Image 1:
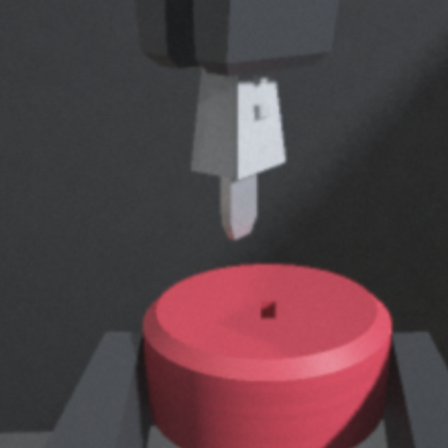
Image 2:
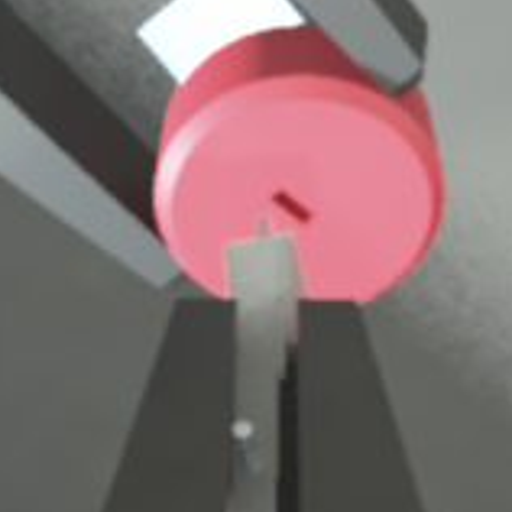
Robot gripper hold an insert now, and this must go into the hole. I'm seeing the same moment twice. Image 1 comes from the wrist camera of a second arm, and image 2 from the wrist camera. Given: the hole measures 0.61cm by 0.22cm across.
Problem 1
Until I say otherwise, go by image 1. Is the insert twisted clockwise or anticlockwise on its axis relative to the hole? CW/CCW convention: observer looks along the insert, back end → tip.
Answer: Clockwise
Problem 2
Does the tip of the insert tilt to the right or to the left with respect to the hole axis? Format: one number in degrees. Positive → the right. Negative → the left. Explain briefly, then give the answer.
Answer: Tip at [239, 235]
20 mm back along its center line: [238, 81]
If it were straight, that would be at [237, 81]
The difference has a component of 0.4 px to the right
At about 8.14 px/mm, that's 0.4 / 8.14 = 0.0 mm
Its back end leans asin(0.0 / 20) = 0° that way
Answer: 0
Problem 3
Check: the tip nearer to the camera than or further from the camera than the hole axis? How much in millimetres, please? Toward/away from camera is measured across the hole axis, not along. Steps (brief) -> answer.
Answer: Image 1: tip at [239, 235], hole at [267, 309]
Image 2: tip at [269, 223], hole at [292, 207]
Let g be the gap along the axis, d the offset away from image 1's camera, and s the offset to the right in image 1
s ≈ -3.7 mm
In image 1 it looks 9.6 mm out along the axis: 0.9 g + 0.43 d + 0.01 s = 9.6
In image 2 it looks -2.6 mm across the axis (right is positive): 0.72 d - 0.69 s = -2.6
Solving: g = 14.1 mm, d = -7.2 mm
Answer: Nearer, 7.2 mm
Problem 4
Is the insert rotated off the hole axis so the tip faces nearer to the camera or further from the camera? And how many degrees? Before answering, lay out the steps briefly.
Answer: If it were straight, the insert would be seen about 70° from end-on
It's seen about 70° from end-on
Its back end leans 70 - 70 = 0°
Answer: 0°
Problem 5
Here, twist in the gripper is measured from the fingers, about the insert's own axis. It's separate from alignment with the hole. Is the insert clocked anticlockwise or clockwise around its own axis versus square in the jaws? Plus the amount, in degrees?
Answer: Anticlockwise, 12°
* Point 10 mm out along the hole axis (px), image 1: [267, 245]
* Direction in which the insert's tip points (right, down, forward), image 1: [0.00, 0.97, 0.22]
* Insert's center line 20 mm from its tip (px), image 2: [267, 343]
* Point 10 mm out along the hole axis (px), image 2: [293, 256]
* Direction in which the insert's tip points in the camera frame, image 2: [0.01, -0.42, 0.91]
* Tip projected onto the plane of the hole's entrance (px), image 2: [270, 155]
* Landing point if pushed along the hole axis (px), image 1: [241, 332]
